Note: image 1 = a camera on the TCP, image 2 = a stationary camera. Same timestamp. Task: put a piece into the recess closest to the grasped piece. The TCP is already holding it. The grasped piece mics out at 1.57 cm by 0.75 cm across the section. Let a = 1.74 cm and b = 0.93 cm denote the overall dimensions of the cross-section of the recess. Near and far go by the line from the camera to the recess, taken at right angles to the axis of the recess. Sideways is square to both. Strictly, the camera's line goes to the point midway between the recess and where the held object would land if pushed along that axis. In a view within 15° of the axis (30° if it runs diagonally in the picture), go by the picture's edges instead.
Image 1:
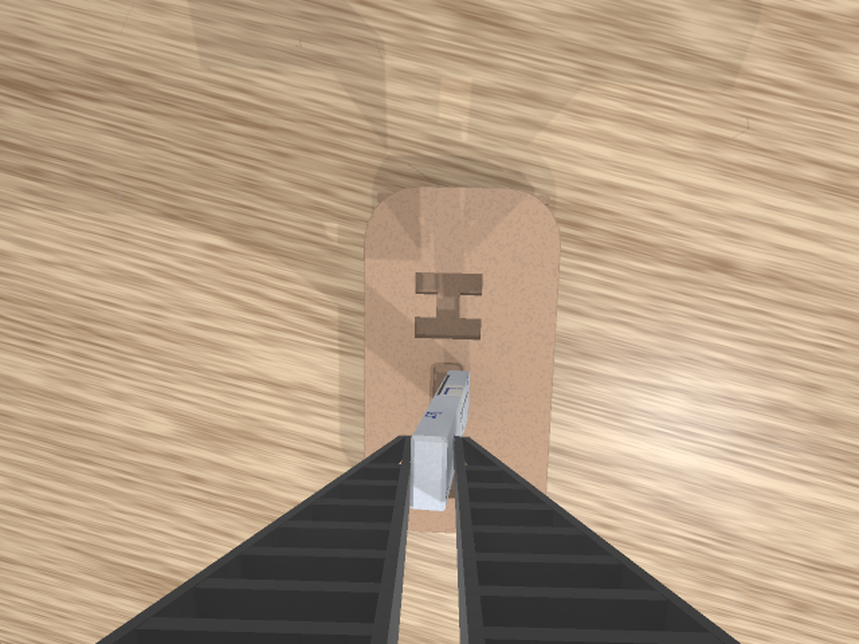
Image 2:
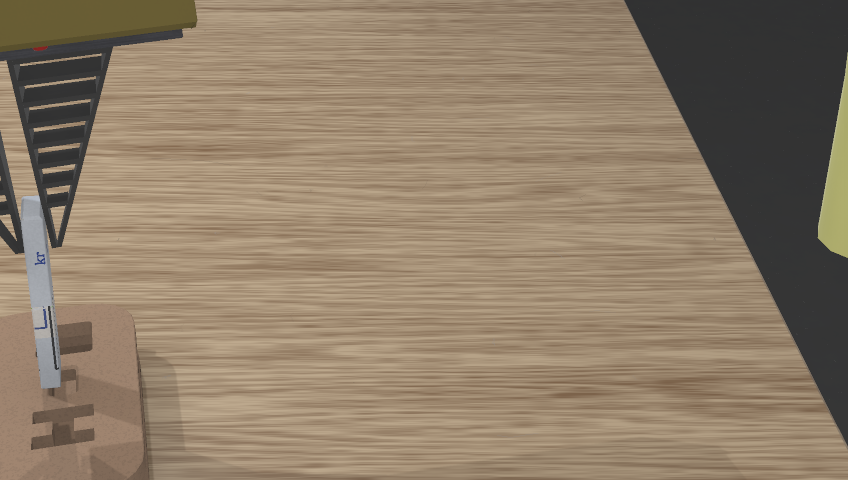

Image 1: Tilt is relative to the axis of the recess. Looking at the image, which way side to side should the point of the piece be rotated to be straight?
Left
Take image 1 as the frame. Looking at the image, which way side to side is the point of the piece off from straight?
Right
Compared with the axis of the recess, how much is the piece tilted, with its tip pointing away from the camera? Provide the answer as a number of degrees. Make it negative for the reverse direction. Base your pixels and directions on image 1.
5
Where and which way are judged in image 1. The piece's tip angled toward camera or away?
away
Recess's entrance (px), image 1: [446, 389]
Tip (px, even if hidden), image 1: [458, 392]
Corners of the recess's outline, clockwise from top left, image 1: [433, 365], [460, 366], [458, 413], [432, 412]
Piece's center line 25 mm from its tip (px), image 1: [452, 409]
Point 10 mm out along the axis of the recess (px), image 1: [444, 398]
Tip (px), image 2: [51, 376]
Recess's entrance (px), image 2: [63, 380]
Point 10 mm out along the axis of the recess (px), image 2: [60, 360]
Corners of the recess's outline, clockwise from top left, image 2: [52, 369], [75, 366], [75, 391], [51, 395]
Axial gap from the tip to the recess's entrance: 2.5 mm
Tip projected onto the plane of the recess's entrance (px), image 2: [52, 381]
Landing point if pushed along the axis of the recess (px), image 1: [458, 390]
